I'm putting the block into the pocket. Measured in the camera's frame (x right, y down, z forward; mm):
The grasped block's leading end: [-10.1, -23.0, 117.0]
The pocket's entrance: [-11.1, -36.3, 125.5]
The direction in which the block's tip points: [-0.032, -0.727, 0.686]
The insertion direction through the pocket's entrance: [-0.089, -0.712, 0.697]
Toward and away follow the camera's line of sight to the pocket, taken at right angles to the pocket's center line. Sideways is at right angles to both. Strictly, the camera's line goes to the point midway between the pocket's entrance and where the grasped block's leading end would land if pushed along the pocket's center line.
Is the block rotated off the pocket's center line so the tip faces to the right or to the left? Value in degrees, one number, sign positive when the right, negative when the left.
3

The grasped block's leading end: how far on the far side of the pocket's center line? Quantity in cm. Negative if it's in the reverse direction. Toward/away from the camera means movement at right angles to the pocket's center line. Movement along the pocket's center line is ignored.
0.33

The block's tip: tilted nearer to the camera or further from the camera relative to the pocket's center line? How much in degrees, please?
1° nearer
